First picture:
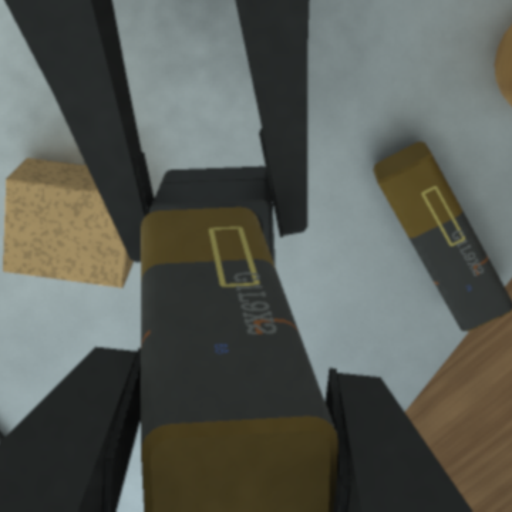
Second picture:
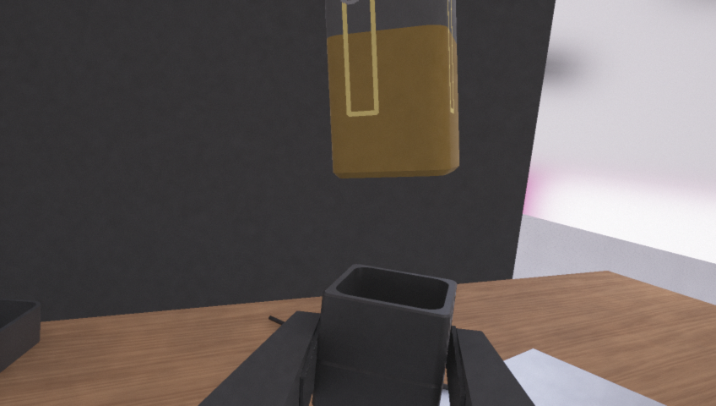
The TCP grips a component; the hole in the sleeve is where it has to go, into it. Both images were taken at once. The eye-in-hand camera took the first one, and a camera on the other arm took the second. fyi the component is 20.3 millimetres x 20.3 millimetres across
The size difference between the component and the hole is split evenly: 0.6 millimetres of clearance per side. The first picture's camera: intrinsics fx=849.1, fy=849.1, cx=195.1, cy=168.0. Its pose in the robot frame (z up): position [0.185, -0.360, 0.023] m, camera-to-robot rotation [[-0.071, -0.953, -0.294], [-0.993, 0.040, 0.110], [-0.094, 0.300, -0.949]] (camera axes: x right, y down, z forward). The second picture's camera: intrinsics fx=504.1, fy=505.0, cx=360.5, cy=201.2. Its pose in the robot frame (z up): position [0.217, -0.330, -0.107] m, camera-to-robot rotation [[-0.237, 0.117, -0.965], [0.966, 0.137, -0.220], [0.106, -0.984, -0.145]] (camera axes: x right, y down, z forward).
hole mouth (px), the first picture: (212, 258)
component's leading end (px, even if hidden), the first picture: (200, 261)
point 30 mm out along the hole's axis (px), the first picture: (199, 328)
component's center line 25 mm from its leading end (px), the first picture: (211, 328)
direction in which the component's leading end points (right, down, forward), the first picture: [-0.06, -0.30, 0.95]
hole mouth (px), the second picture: (395, 286)
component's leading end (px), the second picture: (399, 174)
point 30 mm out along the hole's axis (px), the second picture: (412, 142)
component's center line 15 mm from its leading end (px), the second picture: (396, 90)
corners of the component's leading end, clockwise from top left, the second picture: (335, 178), (365, 172), (455, 170), (443, 175)
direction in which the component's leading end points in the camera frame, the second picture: [0.04, 0.99, 0.10]
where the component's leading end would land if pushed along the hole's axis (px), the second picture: (384, 300)
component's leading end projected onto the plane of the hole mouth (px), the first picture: (210, 212)
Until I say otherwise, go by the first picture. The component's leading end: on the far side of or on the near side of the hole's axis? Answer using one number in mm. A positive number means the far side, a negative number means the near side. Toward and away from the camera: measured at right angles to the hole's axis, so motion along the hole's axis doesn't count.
-9.8
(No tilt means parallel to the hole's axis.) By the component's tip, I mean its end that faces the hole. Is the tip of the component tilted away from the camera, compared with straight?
Yes
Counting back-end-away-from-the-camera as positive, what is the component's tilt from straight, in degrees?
-2 degrees
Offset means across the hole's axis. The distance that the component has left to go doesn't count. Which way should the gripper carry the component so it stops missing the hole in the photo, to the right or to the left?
It should carry it to the right.
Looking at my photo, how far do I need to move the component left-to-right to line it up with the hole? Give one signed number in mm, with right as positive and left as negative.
+2.2 mm
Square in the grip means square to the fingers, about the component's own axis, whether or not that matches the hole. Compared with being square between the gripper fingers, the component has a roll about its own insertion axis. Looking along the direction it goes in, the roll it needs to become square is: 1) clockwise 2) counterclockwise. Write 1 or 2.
1
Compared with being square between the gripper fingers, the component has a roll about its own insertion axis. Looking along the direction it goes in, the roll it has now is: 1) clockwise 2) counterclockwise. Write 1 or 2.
2
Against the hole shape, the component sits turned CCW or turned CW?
CW
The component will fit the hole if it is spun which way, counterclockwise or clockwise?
counterclockwise
